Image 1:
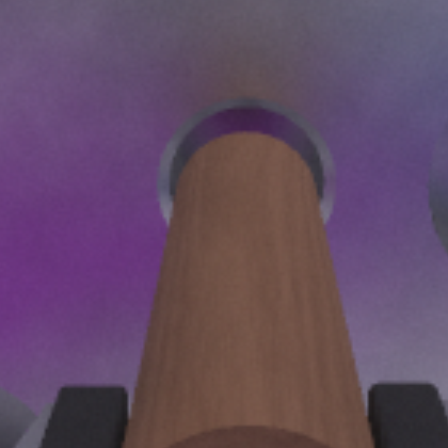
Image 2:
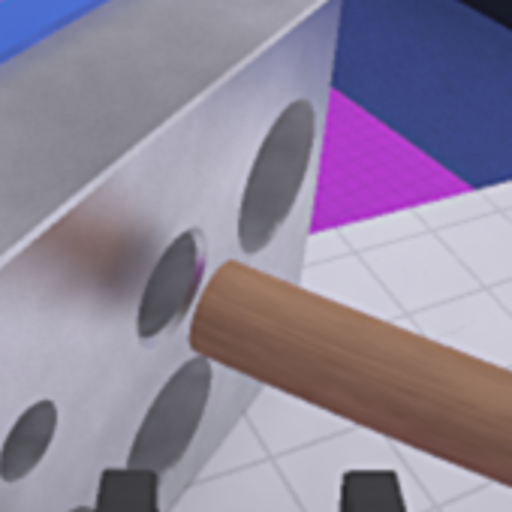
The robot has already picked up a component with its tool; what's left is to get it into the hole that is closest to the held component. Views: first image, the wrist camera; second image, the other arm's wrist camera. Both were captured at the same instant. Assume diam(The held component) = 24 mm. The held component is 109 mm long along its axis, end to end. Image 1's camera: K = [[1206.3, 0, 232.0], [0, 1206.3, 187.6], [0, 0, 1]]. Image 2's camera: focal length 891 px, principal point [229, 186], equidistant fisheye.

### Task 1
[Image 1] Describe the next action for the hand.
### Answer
It's lined up and straight, so slide it straight in.
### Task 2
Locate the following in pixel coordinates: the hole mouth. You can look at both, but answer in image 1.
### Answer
[246, 185]
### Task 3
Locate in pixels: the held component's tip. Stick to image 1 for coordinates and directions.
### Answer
[246, 201]
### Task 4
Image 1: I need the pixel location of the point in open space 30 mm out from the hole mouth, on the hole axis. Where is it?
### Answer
[246, 237]
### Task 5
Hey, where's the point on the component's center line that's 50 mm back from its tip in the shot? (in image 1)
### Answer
[247, 304]
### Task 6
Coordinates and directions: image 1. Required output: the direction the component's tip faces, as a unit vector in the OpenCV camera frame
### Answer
[0.01, -0.26, 0.97]
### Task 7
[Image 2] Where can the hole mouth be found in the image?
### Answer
[173, 289]
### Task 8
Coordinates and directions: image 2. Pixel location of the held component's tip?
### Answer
[214, 306]
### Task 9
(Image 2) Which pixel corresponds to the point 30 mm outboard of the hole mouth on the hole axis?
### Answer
[283, 337]
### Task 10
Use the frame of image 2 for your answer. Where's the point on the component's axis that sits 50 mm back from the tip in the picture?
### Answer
[409, 388]
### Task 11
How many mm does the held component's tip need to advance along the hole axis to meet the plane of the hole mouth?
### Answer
11.6 mm
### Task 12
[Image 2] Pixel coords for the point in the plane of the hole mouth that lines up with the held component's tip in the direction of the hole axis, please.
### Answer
[173, 287]
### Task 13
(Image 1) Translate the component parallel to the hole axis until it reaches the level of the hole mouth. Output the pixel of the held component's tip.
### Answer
[246, 183]
